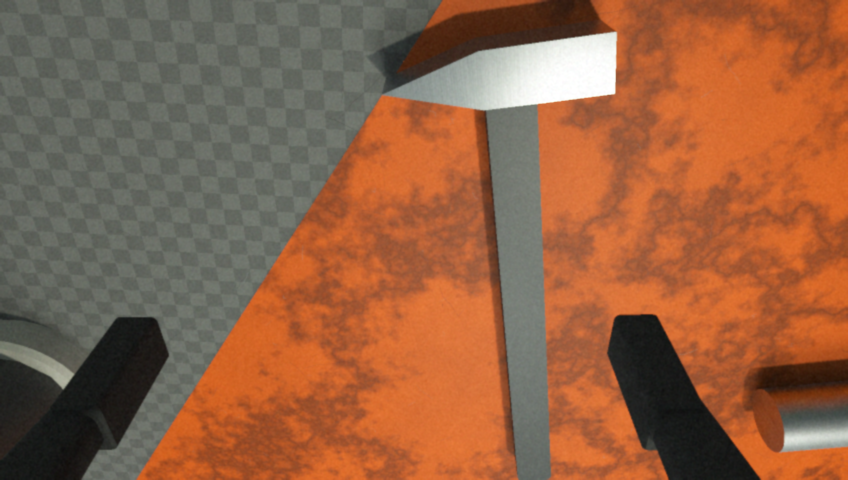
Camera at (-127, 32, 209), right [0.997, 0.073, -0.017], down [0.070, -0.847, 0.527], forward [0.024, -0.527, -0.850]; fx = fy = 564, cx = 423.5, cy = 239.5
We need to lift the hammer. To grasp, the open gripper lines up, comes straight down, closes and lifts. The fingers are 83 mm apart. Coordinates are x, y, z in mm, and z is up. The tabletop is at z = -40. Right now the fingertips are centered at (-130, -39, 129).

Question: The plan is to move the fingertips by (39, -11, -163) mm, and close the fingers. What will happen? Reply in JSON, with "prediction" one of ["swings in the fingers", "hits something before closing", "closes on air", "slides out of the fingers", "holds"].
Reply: {"prediction": "holds"}
